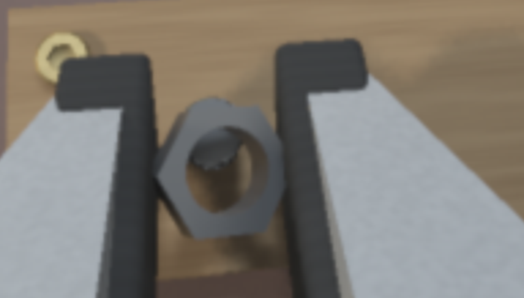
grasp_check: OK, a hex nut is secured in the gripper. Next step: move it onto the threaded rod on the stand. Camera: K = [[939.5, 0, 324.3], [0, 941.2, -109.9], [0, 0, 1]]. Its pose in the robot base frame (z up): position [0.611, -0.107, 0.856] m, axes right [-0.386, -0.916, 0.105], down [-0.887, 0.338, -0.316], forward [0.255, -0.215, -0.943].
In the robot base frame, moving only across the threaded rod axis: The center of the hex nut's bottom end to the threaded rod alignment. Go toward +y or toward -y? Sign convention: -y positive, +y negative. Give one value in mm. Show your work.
Move to the right ≈ -0.3 mm, along [-0.39, -0.92, 0.00]
Move toward the bottom of the picture ≈ -3.4 mm, along [-0.92, 0.39, 0.00]
y: -0.3 × -0.92 + -3.4 × 0.39 = -1.0 mm
=> +1.0
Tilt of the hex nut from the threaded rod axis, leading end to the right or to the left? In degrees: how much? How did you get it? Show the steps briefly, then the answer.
Leading end at x=212, y=170
10 mm back along its center line: x=244, y=170
If it were straight, that would be at x=211, y=165
The difference has a component of 33.6 px to the right
At about 13.7 px/mm, that's 33.6 / 13.7 = 2.5 mm
Its tail end leans asin(2.5 / 10) = 14° that way, so its leading end points to the left
=> 14° left
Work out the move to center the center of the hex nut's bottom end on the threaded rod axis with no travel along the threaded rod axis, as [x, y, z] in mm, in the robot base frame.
[3.3, -1.1, 0.0]
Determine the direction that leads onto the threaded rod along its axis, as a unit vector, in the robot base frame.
[0.00, 0.00, -1.00]
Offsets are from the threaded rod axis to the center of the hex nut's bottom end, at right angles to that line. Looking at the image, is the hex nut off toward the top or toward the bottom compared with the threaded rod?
It's off toward the bottom of the image.
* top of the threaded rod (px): x=211, y=130
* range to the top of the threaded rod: 8.5 cm
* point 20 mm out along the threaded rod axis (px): x=208, y=107
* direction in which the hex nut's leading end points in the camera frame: [-0.35, 0.27, 0.90]
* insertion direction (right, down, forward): [-0.10, 0.32, 0.94]
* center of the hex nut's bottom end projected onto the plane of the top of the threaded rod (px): x=212, y=171
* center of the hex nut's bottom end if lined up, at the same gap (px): x=210, y=127
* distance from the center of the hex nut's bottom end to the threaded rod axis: 3.5 mm
